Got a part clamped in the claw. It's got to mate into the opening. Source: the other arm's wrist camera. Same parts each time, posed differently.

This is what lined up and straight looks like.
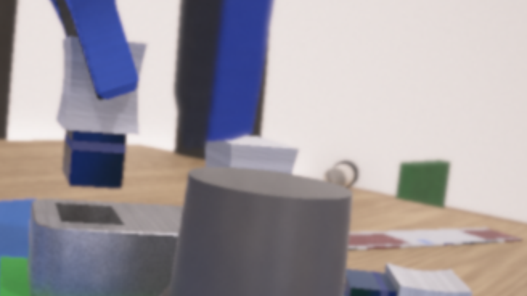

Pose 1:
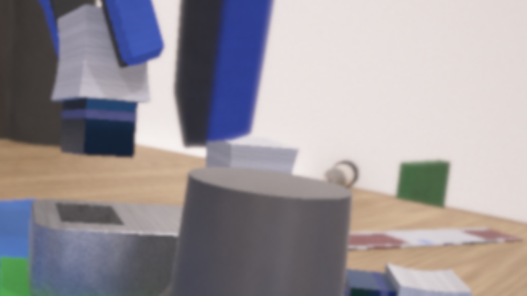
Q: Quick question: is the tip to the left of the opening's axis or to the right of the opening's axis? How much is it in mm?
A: 1 mm right

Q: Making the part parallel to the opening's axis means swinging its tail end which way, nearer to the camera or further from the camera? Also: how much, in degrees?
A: 6 degrees nearer

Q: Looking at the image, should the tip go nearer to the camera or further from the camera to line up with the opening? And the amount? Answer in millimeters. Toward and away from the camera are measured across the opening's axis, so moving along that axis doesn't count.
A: 0 mm

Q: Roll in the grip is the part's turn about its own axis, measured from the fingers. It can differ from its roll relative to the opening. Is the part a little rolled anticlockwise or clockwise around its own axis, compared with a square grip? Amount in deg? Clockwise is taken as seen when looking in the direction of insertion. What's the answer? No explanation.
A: 8 degrees clockwise

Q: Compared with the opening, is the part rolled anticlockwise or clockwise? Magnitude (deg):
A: 11 degrees anticlockwise
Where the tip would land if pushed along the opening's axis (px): [90, 213]

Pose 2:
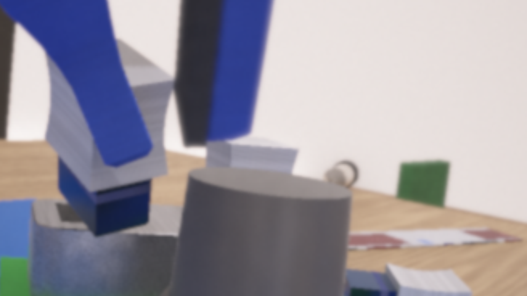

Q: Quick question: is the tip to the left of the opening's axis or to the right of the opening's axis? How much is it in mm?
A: 3 mm right

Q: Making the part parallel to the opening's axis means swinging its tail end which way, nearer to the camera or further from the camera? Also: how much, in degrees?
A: 22 degrees further

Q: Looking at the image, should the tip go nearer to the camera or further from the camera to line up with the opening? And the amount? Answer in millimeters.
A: 18 mm further

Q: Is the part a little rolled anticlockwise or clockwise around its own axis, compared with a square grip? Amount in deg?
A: 19 degrees anticlockwise

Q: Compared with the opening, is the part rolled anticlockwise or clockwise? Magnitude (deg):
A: 19 degrees anticlockwise
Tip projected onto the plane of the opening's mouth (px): [99, 232]

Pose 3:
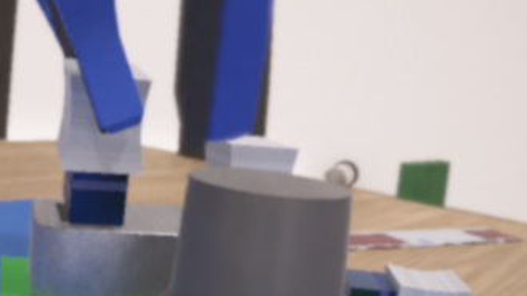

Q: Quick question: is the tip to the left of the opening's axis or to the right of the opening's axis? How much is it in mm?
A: 1 mm right

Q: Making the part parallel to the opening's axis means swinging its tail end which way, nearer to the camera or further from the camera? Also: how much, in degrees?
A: 8 degrees further

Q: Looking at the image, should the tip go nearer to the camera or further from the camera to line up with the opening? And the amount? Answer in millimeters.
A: 6 mm further

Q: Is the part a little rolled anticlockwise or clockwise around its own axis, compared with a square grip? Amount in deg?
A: 0 degrees

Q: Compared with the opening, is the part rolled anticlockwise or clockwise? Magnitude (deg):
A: 0 degrees
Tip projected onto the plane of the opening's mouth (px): [90, 219]

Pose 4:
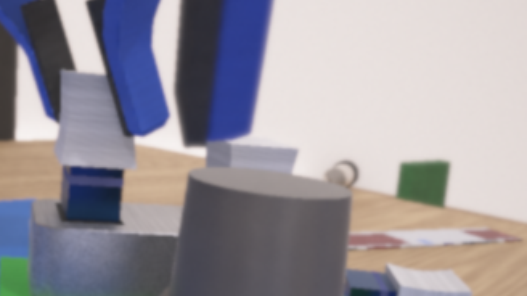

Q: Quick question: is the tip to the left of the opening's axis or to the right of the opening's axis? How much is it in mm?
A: 0 mm

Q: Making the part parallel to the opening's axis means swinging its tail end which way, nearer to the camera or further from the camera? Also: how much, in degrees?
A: 0 degrees

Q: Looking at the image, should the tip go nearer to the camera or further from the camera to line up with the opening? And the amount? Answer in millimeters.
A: 0 mm

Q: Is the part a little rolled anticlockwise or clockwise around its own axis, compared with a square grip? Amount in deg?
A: 27 degrees clockwise

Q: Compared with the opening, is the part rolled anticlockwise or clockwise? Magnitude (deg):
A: 0 degrees
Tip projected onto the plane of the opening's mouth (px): [88, 213]

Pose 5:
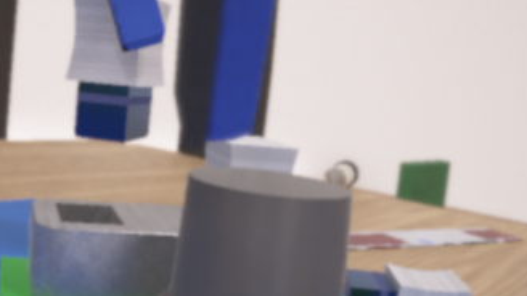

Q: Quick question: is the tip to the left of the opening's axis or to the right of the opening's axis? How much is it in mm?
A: 4 mm right

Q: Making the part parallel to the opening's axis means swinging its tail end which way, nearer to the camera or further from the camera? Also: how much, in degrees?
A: 0 degrees

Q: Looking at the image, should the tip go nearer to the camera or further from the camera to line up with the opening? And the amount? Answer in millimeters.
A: 1 mm nearer

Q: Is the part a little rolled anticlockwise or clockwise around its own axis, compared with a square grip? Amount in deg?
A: 27 degrees clockwise

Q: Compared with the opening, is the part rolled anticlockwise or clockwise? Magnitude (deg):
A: 27 degrees clockwise
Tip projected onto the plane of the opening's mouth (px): [106, 214]

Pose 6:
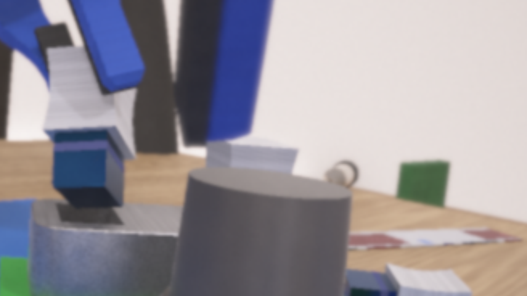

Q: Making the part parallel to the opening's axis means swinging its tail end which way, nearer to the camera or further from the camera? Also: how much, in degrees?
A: 26 degrees nearer

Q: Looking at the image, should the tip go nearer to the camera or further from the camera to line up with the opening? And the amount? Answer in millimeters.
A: 6 mm further

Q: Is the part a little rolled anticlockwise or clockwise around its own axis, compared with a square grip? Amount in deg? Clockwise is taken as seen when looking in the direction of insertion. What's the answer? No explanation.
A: 30 degrees clockwise

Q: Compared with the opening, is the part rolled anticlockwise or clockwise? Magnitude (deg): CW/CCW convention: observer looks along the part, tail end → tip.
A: 22 degrees clockwise
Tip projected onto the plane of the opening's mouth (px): [87, 218]
